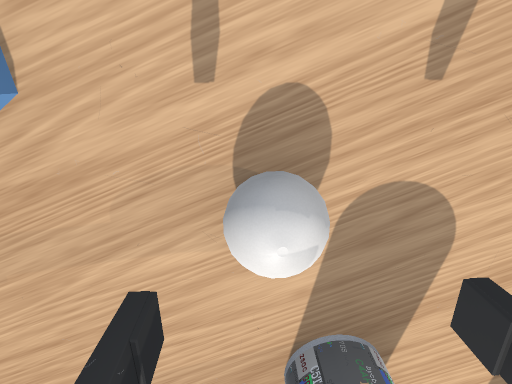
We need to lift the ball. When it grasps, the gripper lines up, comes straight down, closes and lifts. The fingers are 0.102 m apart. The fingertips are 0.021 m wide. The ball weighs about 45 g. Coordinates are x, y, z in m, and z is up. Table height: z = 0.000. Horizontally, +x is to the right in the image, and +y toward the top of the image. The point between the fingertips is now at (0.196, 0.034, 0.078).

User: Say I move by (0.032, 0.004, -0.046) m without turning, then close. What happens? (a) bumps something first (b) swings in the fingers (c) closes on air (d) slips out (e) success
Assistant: a
